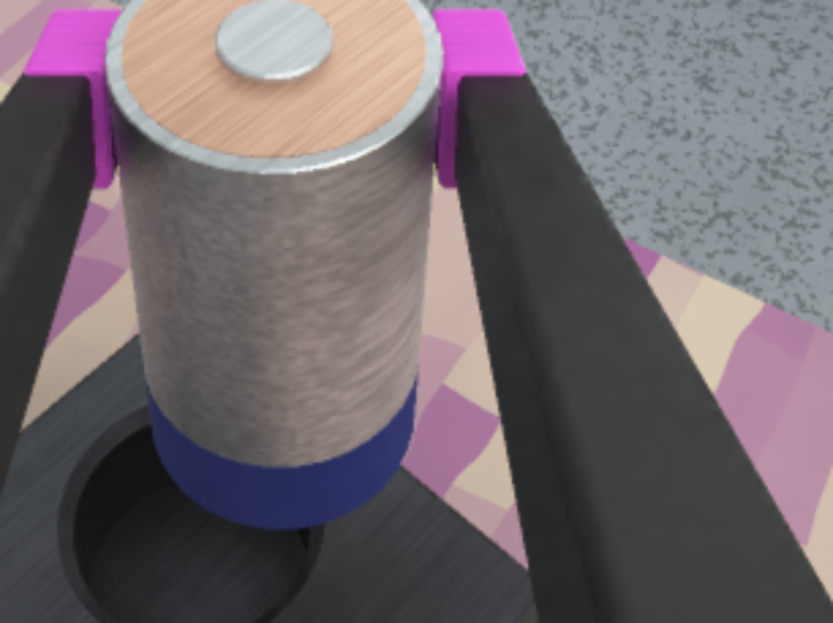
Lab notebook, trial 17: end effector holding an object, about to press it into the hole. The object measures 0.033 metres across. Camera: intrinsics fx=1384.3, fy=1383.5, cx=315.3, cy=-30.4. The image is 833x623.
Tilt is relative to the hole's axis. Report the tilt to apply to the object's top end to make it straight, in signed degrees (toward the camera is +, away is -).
+2°
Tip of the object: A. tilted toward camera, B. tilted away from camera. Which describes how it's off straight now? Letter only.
A
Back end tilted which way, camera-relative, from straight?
Away from the camera.
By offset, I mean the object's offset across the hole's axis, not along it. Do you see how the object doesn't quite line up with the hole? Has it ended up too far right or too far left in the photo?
It's ended up too far right.
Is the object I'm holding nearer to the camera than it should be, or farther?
It's nearer than it should be.
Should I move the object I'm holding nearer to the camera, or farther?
I should move it farther.
